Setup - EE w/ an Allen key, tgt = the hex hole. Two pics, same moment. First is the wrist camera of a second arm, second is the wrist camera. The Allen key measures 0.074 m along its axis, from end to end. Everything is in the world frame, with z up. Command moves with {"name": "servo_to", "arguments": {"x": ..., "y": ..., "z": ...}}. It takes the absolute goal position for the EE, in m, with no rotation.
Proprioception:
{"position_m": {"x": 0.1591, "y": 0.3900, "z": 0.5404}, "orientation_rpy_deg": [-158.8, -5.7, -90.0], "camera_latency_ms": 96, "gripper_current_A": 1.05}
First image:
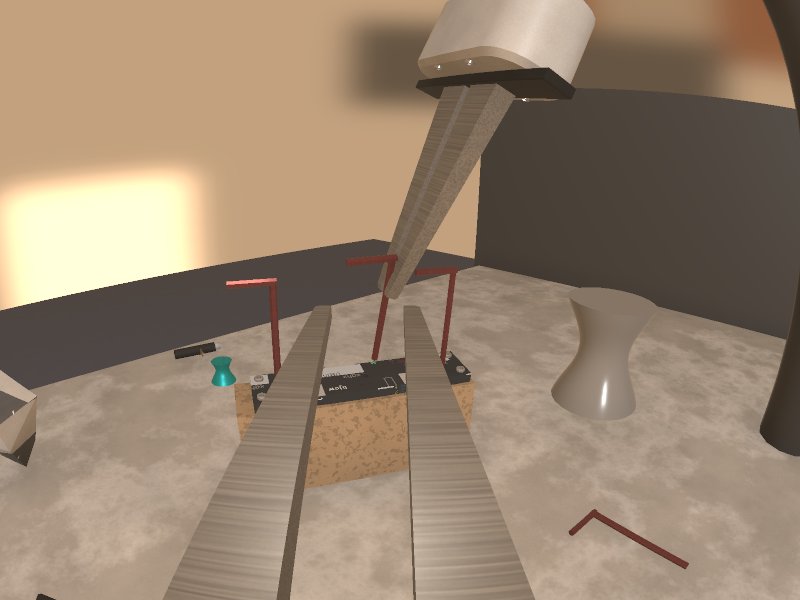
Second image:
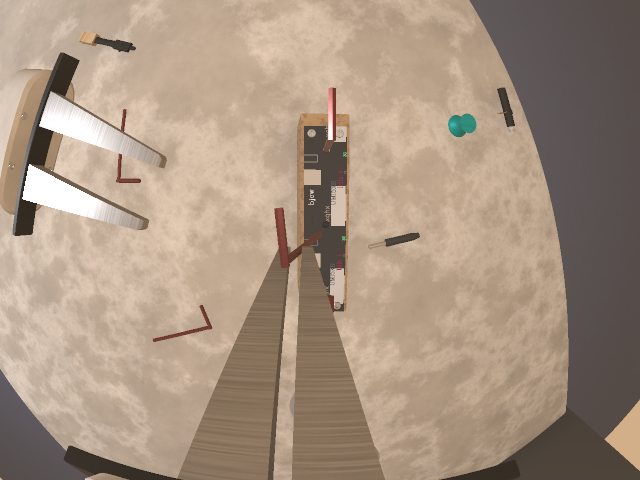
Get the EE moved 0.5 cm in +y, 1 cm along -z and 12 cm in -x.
{"name": "servo_to", "arguments": {"x": 0.0391, "y": 0.3950, "z": 0.5304}}
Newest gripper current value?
1.05 A
